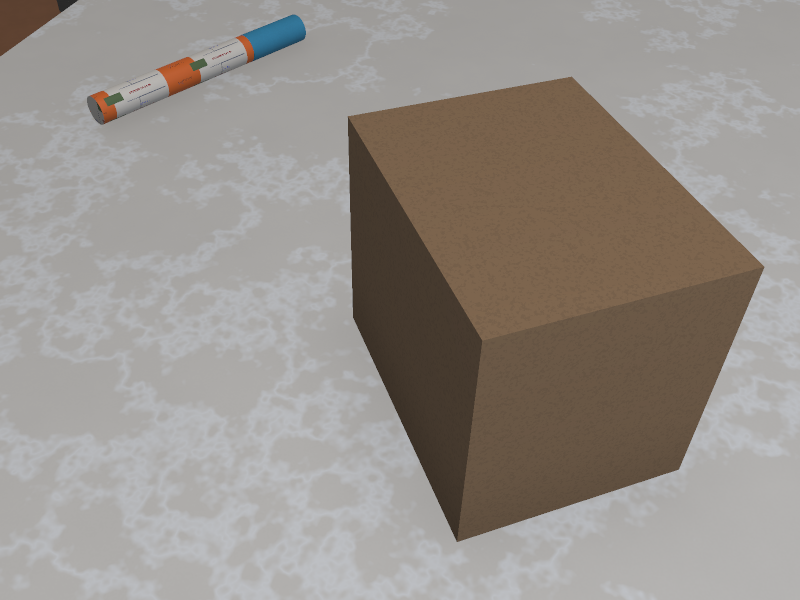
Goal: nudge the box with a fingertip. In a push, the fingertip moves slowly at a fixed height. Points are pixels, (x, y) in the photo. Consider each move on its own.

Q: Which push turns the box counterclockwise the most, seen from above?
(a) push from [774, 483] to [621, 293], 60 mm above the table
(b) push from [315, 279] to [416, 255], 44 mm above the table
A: (a)
